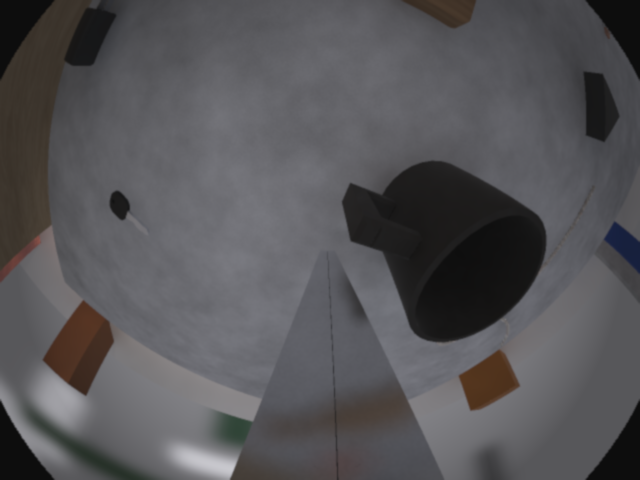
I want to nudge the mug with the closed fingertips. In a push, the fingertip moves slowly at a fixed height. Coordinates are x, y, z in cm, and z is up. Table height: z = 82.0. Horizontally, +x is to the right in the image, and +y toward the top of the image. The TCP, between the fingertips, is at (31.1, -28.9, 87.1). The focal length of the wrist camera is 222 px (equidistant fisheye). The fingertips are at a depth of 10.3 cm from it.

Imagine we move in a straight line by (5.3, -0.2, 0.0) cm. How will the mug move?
It slides along with almost no turn.

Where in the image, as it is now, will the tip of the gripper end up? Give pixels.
(430, 258)

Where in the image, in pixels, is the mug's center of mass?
(443, 237)

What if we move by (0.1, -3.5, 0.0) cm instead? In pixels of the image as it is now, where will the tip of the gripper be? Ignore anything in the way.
(327, 306)

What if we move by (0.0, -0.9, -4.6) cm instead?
(325, 226)
